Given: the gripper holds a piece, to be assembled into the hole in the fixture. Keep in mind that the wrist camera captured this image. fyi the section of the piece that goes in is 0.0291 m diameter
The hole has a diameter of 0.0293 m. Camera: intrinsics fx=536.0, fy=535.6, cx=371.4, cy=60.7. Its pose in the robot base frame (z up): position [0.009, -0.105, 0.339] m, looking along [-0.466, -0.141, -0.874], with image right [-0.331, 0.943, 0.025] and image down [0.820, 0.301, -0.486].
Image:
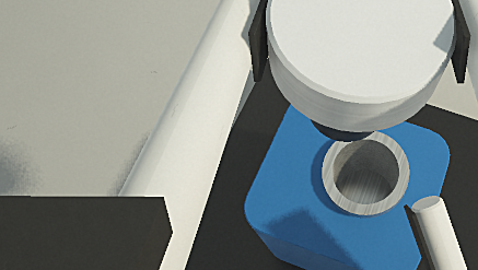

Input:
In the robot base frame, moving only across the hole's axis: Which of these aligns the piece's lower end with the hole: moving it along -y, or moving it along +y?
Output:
+y
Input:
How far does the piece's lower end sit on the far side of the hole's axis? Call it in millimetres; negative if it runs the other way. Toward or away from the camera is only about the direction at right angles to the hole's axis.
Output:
-9.1
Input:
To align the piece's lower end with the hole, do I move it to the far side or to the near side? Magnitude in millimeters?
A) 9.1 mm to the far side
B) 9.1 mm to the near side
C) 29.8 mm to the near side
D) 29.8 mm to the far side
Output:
A
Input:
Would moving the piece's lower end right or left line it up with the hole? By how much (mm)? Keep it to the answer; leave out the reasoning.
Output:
Right, 6.9 mm
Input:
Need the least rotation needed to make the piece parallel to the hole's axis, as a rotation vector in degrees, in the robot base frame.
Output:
[5, 3, 0]
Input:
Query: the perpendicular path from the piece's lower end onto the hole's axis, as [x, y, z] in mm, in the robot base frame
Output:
[-10.9, 3.5, 0.0]
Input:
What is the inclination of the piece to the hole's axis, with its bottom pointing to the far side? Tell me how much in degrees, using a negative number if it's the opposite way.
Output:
-1
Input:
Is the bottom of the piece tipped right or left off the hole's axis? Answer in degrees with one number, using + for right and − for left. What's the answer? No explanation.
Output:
-6
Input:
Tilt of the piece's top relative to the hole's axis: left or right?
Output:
Right
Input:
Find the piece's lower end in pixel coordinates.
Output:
(346, 105)
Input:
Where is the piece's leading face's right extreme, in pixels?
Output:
(384, 107)
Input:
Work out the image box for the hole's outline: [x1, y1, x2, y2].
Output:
[332, 139, 399, 204]
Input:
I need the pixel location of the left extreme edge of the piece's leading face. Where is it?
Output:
(307, 103)
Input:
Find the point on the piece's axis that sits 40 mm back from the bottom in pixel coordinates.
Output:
(361, 27)
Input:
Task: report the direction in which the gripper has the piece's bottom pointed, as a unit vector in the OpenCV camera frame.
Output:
[-0.12, 0.49, 0.86]
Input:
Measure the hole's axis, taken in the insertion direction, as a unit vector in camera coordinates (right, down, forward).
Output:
[-0.03, 0.49, 0.87]
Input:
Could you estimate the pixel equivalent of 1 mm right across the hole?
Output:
2.3
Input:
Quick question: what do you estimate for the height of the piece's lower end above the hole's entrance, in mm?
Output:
89.1 mm
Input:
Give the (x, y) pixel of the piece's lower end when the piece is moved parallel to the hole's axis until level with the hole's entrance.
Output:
(349, 191)
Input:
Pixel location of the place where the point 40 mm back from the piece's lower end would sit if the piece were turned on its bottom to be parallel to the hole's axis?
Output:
(343, 29)
